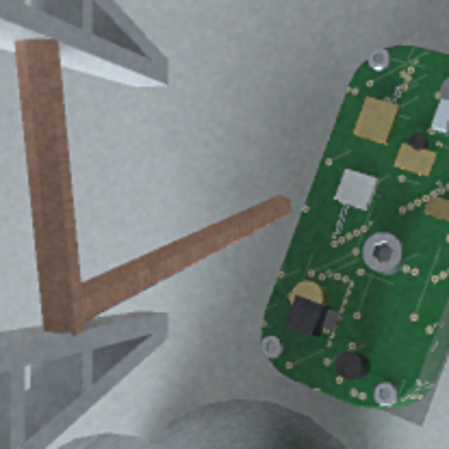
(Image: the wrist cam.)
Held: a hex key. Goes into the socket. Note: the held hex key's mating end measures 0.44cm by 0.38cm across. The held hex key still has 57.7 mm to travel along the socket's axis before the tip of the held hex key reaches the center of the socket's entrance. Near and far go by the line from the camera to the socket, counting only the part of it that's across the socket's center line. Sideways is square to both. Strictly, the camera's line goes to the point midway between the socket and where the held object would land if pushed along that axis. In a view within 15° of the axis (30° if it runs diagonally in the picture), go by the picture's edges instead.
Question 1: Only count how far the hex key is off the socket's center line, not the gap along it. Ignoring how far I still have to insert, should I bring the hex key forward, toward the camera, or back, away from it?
I should bring it forward.
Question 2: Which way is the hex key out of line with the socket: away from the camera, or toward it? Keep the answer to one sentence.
It is out of line away from the camera.
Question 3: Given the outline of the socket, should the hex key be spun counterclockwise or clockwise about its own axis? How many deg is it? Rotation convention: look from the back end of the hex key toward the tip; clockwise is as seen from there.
Hard to tell from this view: probably between 29° clockwise and 1° clockwise. I'd look again from closer, or from another side.
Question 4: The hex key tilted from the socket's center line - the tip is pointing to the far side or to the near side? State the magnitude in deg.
far side, 11°
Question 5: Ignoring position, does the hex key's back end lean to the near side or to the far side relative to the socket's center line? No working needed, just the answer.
near side
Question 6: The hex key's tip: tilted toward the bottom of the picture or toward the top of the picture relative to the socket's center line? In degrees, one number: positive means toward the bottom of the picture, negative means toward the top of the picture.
-15
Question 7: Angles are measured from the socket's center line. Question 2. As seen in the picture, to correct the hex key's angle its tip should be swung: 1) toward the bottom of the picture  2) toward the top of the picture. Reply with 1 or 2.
1
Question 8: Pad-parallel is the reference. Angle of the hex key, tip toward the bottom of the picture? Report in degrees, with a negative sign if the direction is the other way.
-9
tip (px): (281, 205)
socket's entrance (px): (382, 252)
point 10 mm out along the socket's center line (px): (371, 245)
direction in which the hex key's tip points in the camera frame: [0.35, -0.16, 0.92]
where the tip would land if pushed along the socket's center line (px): (361, 250)
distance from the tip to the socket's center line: 4.7 mm
